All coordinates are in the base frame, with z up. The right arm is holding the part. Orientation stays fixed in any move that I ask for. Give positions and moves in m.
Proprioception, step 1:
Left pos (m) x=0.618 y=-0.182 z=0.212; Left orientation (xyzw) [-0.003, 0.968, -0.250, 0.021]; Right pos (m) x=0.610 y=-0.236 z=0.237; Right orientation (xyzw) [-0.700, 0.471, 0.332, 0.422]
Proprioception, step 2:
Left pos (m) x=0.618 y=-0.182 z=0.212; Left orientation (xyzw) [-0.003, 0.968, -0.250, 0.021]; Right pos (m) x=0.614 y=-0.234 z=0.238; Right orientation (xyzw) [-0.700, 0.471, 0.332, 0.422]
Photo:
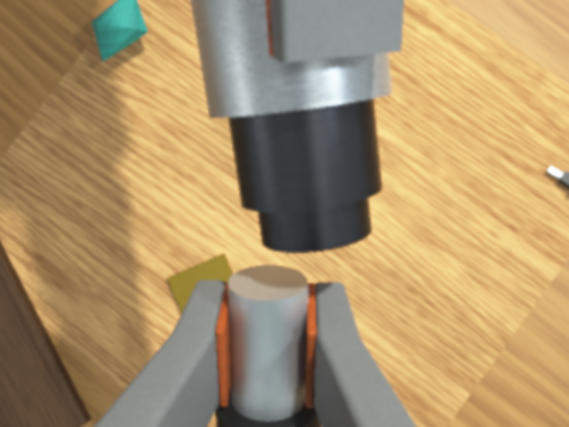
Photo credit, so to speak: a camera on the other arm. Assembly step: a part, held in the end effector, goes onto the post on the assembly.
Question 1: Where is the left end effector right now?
x=0.618 y=-0.182 z=0.212
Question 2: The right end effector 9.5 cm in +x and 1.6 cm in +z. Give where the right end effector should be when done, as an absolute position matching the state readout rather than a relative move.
x=0.709 y=-0.234 z=0.254
